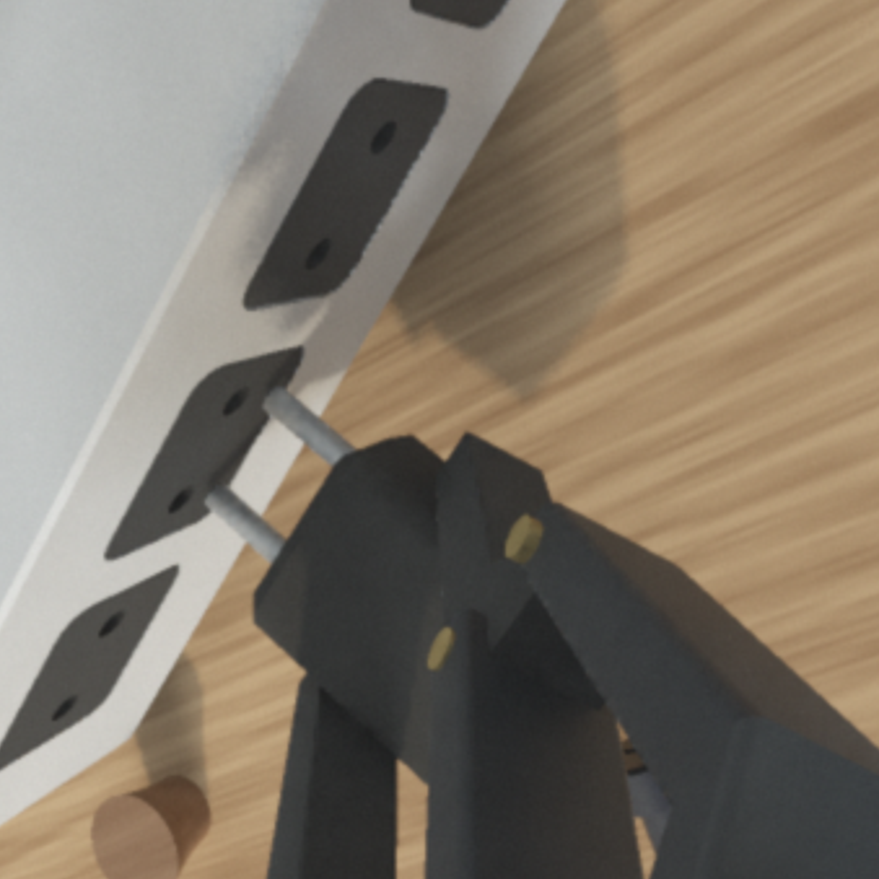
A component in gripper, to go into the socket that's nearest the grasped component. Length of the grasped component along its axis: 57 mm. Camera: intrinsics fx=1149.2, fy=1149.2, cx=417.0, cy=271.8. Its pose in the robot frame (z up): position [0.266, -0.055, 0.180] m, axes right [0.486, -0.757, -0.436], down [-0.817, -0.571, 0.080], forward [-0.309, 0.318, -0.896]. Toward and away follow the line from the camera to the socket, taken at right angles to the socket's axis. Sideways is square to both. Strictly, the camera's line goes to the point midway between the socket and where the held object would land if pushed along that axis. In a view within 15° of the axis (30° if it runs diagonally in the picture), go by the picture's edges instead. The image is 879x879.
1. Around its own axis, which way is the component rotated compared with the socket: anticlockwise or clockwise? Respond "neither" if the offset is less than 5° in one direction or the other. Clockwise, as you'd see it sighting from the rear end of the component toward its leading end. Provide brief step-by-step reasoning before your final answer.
Across its leading end, its midline runs from [206, 502] to [277, 384]
Matched to the socket, that would run from [209, 501] to [275, 385]
So it's rolled about 3° clockwise
Answer: neither
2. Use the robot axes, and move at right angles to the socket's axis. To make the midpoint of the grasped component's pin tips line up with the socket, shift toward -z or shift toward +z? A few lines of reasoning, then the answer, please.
Move toward the bottom of the picture ≈ 3.9 mm, along [-0.84, 0.00, 0.54]
Move further from the camera ≈ -5.4 mm, along [-0.54, 0.00, -0.84]
z: 3.9 × 0.54 + -5.4 × -0.84 = 6.6 mm
Answer: +z
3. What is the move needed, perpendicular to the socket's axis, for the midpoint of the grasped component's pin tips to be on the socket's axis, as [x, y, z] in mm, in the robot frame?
[-0.4, 0.0, 6.7]
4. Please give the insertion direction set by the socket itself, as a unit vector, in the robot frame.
[0.00, 1.00, 0.00]
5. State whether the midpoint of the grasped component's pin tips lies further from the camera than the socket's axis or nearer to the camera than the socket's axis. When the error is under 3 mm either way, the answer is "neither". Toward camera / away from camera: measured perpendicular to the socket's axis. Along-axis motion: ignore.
further
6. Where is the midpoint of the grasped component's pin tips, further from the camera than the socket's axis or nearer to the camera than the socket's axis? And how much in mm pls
further, 5.4 mm
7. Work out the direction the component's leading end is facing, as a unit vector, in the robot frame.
[0.00, 1.00, 0.00]
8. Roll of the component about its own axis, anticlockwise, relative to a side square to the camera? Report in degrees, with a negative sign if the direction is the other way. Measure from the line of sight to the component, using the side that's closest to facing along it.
29
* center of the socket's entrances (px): [208, 450]
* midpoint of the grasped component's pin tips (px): [241, 444]
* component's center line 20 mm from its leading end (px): [337, 528]
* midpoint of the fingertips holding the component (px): [416, 582]
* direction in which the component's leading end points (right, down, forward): [-0.76, -0.57, 0.32]
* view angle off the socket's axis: 69°
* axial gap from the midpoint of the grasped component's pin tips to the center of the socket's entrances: 1.3 mm
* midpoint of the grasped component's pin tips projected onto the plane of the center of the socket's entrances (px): [235, 439]
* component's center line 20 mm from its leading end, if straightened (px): [337, 528]
